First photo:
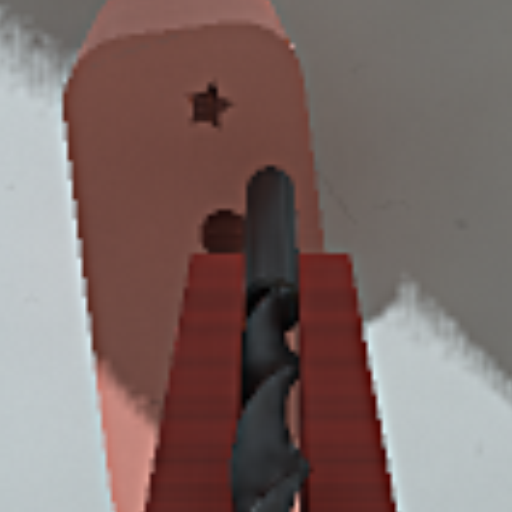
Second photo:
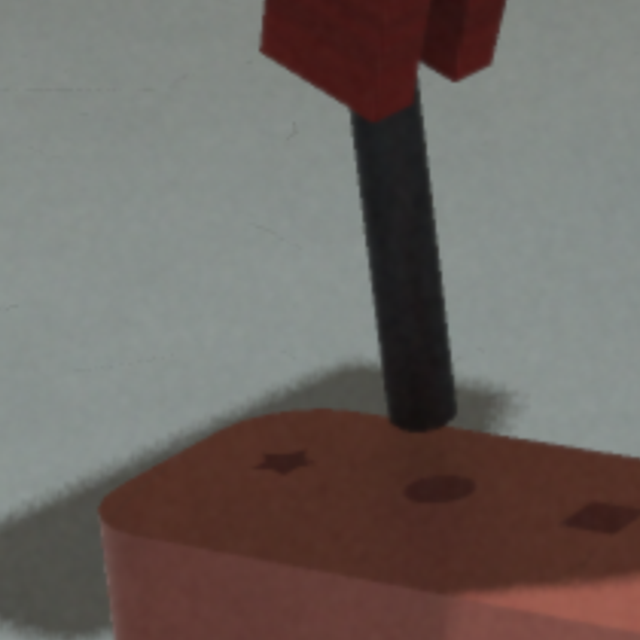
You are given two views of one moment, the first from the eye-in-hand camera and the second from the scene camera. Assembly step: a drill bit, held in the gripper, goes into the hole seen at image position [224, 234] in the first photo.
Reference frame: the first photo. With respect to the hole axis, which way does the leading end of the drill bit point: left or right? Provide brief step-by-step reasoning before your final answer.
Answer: Leading end at (270, 189)
50 mm back along its center line: (270, 413)
If it were straight, that would be at (318, 390)
The difference has a component of 50.6 px left
At about 12.92 px/mm, that's 50.6 / 12.92 = 3.9 mm
Its back end leans asin(3.9 / 50) = 4° that way, so its leading end points right
Answer: right

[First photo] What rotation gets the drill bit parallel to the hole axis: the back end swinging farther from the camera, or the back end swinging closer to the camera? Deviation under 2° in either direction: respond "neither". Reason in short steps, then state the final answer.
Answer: Leading end at (270, 189)
50 mm back along its center line: (270, 413)
If it were straight, that would be at (318, 390)
The difference has a component of 13.6 px farther from the camera
At about 12.89 px/mm, that's 13.6 / 12.89 = 1.1 mm
Its back end leans asin(1.1 / 50) = 1° that way, so its leading end points closer to the camera
Answer: neither

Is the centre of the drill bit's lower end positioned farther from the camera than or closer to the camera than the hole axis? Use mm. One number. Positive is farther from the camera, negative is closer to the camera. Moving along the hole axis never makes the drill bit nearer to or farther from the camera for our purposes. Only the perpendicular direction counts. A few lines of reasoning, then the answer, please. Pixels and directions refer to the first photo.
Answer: The first photo: leading end at (270, 189), hole at (224, 234)
The second photo: leading end at (423, 420), hole at (439, 489)
Let g be the gap along the axis, d the offset away from the first photo's camera, and s the offset to the right in the first photo
s ≈ 6.4 mm
In the first photo it looks -4.5 mm out along the axis: 0.33 g + 0.94 d - 0.06 s = -4.5
In the second photo it looks 5.8 mm out along the axis: 0.93 g - 0.21 d + 0.31 s = 5.8
Solving: g = 2.9 mm, d = -5.4 mm
Answer: -5.4
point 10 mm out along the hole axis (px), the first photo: (227, 265)
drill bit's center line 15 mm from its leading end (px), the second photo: (403, 255)
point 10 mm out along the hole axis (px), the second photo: (429, 374)
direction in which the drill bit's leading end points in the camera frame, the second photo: [0.08, 0.92, 0.39]
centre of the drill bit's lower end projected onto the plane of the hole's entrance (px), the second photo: (426, 453)
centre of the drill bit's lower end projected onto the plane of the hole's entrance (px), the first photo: (268, 181)
